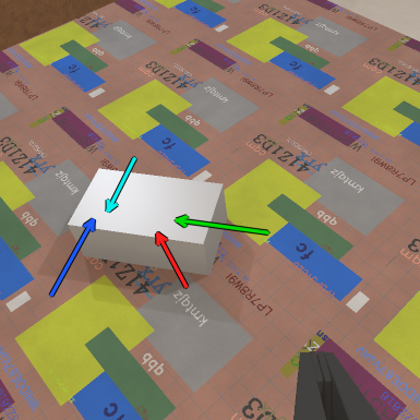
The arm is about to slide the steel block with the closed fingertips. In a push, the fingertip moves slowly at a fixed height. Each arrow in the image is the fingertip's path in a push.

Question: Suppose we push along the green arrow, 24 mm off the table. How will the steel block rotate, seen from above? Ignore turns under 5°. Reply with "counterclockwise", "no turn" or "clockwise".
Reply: no turn
